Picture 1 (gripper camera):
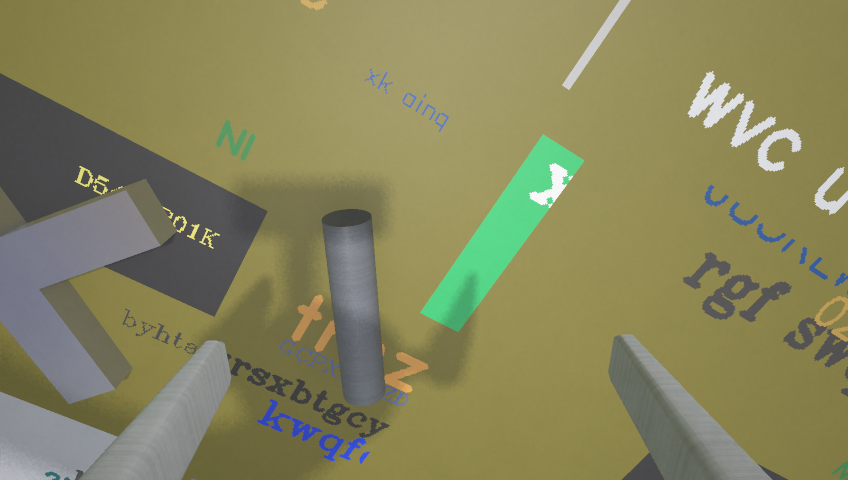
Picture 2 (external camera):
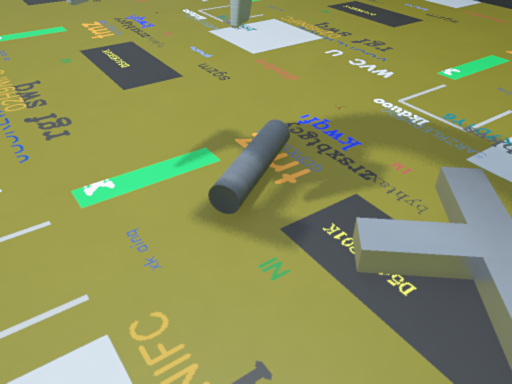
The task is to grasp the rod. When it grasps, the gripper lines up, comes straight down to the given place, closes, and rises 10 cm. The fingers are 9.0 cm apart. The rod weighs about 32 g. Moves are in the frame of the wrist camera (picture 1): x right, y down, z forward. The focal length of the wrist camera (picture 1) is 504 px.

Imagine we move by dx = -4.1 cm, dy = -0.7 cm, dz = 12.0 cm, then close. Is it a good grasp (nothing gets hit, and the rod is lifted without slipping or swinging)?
Yes.
